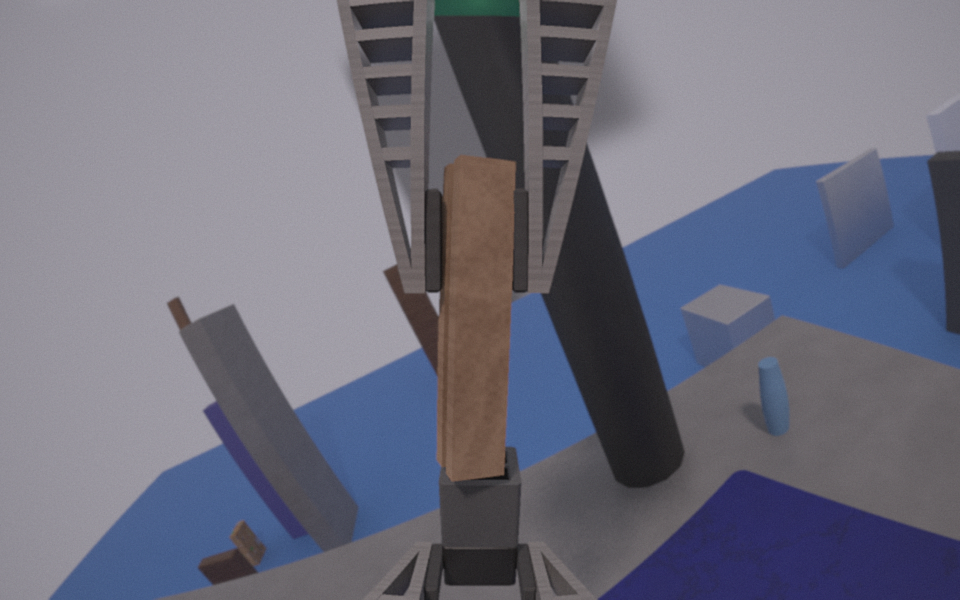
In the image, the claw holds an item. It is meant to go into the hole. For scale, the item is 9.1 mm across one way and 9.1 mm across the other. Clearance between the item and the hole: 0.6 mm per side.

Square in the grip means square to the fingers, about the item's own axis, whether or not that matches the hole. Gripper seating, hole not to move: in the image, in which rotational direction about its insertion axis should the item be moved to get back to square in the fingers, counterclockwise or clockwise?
Clockwise
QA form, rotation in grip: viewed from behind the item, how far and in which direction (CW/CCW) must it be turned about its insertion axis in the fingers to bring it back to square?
20.8° CW
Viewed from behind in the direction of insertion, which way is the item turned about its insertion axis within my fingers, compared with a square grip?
Anticlockwise
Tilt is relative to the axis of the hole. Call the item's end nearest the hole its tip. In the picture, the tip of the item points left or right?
left
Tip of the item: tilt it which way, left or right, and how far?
1.9° to the right
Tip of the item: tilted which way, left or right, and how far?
1.9° to the left
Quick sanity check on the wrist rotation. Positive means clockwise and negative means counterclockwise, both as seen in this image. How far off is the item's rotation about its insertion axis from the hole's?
-20.7°
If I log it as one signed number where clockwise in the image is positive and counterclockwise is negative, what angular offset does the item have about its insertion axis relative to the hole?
-20.7°
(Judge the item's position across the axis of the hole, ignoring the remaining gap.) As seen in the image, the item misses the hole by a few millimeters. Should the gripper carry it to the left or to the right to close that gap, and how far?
To the right, 1.9 mm
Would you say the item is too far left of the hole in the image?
Yes
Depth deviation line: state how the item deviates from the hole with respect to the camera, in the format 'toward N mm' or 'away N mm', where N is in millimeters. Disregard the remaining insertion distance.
toward 6.3 mm
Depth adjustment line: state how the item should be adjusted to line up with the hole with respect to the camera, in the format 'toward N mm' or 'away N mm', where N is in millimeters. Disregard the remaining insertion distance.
away 6.3 mm
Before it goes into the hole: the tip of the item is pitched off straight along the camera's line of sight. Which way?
Toward the lens
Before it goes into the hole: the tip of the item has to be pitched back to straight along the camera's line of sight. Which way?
Away from the lens
